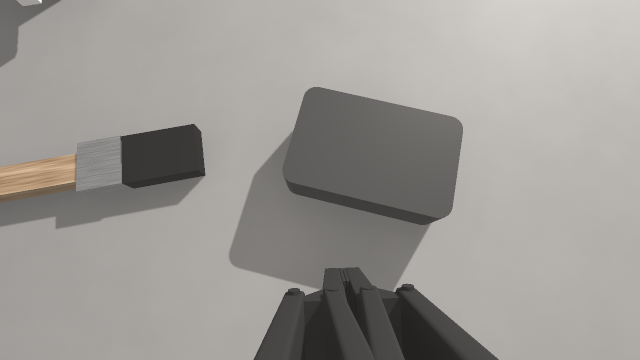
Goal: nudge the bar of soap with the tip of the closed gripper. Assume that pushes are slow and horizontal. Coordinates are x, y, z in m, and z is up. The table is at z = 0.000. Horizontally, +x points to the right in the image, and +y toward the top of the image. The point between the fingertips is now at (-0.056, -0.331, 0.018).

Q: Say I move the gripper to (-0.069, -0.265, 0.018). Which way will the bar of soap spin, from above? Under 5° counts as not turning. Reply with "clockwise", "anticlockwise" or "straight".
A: clockwise

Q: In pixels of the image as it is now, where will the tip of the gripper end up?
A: (317, 169)
